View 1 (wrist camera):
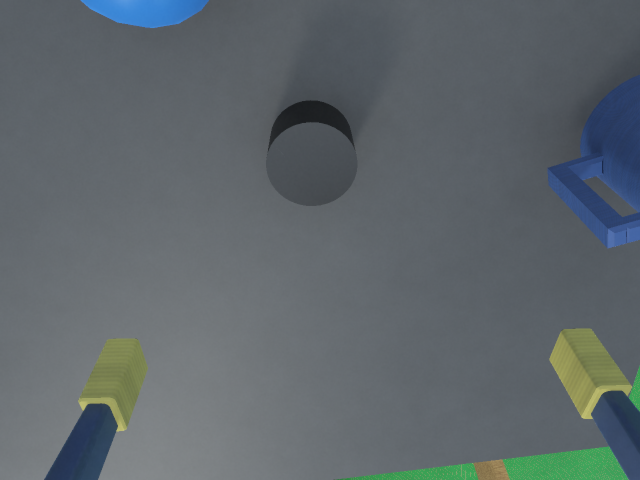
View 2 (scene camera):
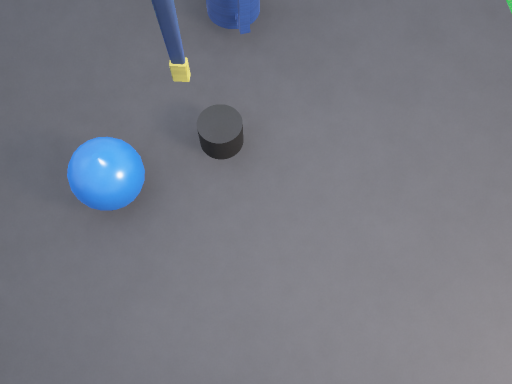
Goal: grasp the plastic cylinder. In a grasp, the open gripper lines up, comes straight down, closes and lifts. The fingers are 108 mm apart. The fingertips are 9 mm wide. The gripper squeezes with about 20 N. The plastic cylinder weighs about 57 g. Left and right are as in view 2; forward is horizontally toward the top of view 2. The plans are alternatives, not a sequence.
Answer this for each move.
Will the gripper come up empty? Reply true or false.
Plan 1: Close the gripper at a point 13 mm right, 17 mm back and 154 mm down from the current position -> false
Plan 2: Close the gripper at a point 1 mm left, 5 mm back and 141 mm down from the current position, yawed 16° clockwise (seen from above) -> false
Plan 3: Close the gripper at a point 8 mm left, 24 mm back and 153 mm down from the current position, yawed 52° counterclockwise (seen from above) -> true
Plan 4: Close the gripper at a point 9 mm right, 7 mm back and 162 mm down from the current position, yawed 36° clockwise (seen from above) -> false
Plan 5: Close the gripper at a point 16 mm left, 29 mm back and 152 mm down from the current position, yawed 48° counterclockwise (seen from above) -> true
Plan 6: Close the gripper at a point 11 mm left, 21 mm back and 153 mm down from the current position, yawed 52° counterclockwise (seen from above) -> true
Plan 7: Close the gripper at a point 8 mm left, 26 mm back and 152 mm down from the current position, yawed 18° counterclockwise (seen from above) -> true
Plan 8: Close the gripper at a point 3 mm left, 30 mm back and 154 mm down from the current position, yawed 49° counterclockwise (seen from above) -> true
